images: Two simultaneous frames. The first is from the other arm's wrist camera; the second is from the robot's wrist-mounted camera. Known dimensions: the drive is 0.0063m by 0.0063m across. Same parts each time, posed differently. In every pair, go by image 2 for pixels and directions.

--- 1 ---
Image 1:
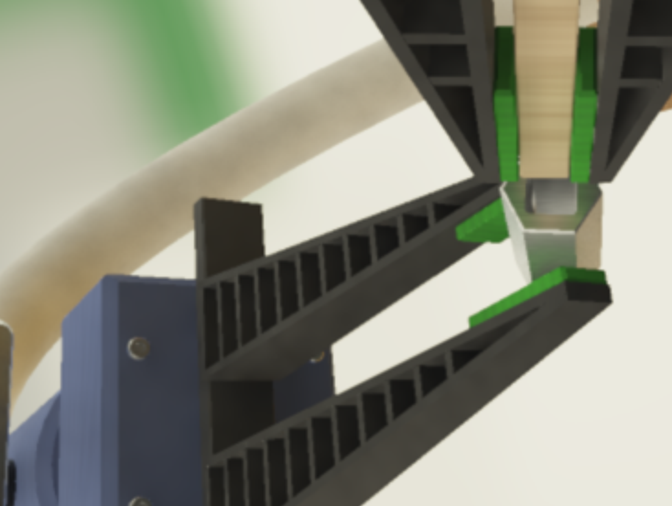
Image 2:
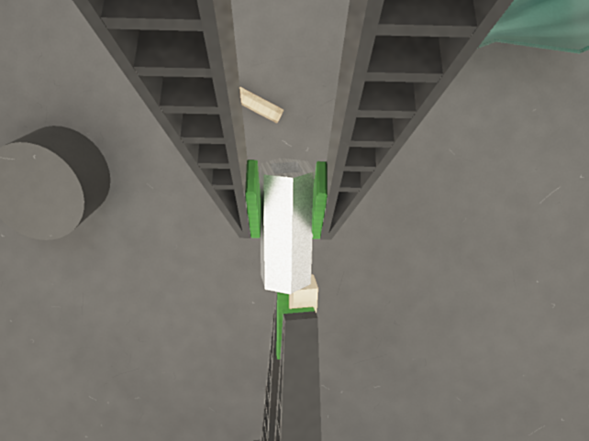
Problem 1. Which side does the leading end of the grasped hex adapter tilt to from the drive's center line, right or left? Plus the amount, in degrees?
Right, 0.6°
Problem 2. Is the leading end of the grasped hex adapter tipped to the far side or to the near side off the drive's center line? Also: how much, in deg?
Near side, 2.5°
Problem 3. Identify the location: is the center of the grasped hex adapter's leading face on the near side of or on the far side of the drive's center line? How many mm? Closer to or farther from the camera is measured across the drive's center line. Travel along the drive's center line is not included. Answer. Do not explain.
0.0 mm
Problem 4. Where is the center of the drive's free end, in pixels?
(303, 282)
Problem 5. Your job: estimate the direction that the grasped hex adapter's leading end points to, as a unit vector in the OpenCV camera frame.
[-0.01, 0.88, 0.47]

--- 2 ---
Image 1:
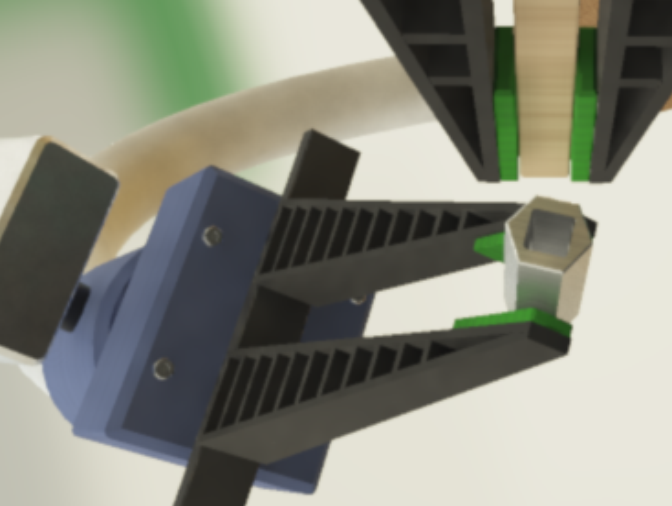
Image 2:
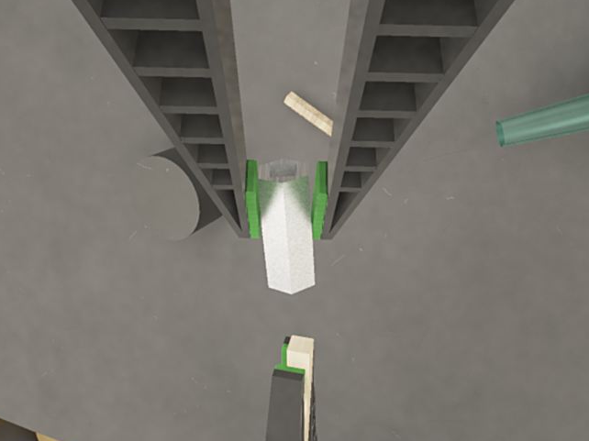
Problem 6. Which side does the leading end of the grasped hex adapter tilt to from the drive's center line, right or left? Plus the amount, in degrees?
Right, 5.1°
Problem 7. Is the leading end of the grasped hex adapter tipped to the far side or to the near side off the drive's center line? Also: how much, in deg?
Far side, 1.3°
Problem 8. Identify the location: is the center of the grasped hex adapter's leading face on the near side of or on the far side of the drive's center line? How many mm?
Far side, 1.4 mm
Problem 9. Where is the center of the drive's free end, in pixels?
(300, 344)
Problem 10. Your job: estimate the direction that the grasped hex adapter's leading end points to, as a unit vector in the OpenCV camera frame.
[0.07, 0.85, 0.52]
